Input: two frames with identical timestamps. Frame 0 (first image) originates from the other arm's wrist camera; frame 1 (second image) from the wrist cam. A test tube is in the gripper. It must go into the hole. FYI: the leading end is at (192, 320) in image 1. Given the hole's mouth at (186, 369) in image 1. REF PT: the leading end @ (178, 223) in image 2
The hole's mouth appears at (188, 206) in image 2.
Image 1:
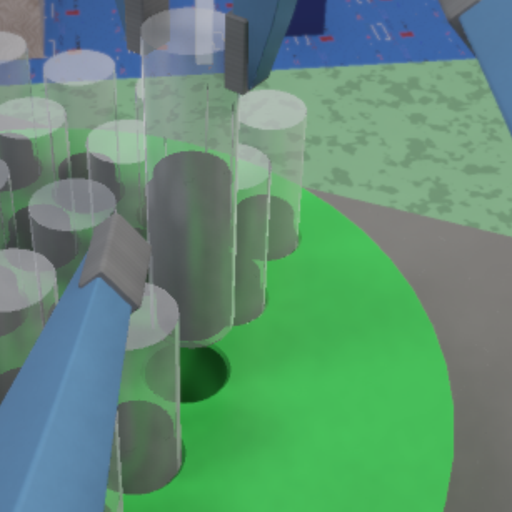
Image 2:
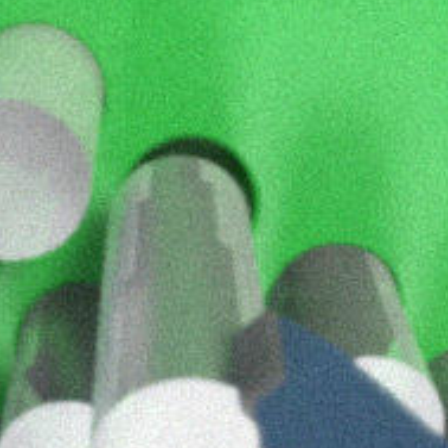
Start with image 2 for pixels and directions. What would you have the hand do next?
Shift the test tube 1.9 mm right and 2.5 mm away from the camera. Then push it straight in.
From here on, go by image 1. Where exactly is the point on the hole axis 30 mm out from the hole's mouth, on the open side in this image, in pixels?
(185, 294)
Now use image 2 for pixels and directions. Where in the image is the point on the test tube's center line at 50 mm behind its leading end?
(183, 332)
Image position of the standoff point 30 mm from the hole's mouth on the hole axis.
(191, 261)
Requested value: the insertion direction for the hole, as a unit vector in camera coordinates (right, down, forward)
[0.02, -0.45, 0.89]
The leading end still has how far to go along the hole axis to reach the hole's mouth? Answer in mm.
17.4 mm
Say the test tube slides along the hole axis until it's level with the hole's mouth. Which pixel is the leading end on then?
(177, 193)
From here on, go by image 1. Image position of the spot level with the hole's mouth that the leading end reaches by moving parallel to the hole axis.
(192, 363)
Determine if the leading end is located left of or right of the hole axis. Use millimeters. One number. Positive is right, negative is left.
1.9
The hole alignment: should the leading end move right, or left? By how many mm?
Left, 1.9 mm
